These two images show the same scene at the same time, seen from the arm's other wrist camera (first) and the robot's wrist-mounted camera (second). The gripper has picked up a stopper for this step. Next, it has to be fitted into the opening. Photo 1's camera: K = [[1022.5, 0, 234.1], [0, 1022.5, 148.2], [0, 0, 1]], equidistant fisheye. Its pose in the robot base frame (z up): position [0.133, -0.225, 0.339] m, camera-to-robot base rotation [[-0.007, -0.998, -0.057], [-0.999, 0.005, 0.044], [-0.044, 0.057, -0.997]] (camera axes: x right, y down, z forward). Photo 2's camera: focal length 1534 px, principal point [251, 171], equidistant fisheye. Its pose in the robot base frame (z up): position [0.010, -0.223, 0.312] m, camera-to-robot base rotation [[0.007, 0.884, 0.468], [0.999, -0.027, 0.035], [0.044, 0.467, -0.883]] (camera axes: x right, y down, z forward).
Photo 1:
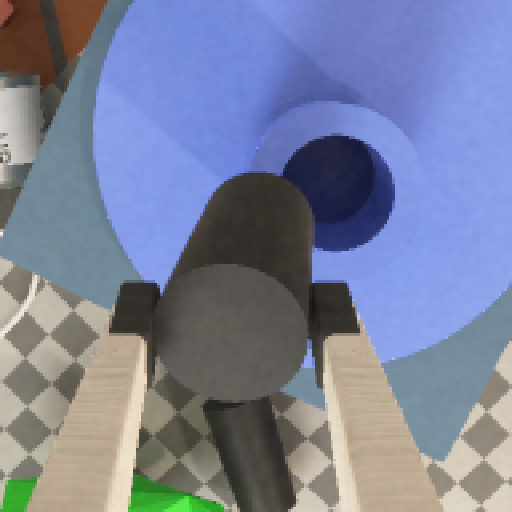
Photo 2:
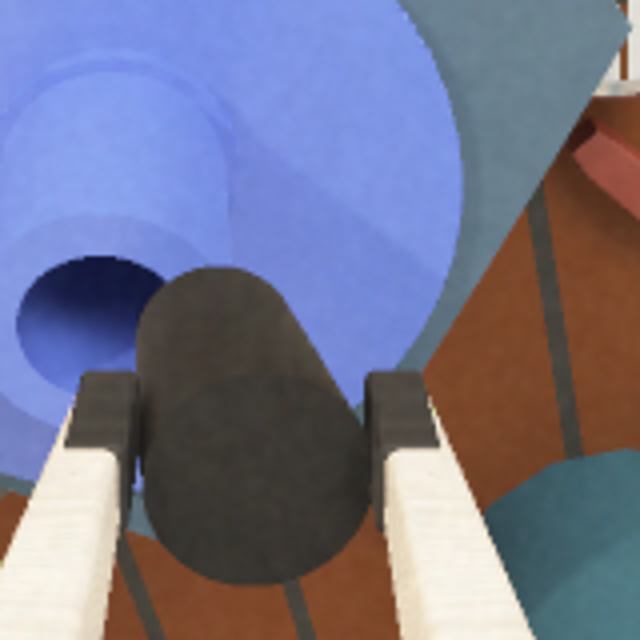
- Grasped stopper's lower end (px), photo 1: [258, 223]
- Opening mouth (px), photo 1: [336, 193]
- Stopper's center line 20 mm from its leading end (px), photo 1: [245, 273]
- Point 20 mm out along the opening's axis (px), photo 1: [343, 206]
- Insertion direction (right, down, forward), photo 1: [0.04, -0.06, 1.00]
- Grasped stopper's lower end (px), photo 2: [216, 343]
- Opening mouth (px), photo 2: [102, 329]
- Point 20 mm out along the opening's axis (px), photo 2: [95, 427]
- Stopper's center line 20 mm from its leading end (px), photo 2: [235, 405]
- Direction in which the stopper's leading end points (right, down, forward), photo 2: [-0.12, -0.22, 0.97]
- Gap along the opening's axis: 10 mm
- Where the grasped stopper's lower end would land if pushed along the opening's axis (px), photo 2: [214, 298]
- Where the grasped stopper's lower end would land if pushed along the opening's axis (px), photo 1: [259, 216]
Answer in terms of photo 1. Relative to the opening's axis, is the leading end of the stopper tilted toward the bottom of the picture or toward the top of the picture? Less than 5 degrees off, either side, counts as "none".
Up
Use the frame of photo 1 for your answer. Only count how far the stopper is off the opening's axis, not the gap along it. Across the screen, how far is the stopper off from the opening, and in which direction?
14 mm to the left
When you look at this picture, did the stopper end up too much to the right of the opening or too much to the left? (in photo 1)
left
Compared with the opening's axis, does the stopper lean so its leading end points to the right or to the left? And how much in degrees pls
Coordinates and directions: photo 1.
5 degrees right
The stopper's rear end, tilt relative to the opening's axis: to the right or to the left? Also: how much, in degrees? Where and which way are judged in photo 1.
5 degrees left
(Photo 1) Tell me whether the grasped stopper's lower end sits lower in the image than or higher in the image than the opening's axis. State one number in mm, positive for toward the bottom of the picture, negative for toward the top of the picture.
4
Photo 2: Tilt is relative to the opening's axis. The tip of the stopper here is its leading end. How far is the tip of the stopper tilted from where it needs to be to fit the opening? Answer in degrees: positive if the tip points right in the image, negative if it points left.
-4°
